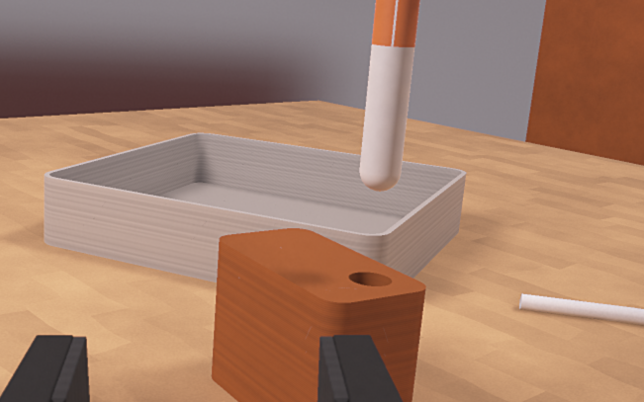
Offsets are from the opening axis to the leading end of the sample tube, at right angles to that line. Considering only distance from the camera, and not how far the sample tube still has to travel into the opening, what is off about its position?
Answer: It is too far from the camera

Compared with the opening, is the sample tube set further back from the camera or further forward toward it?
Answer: Further back
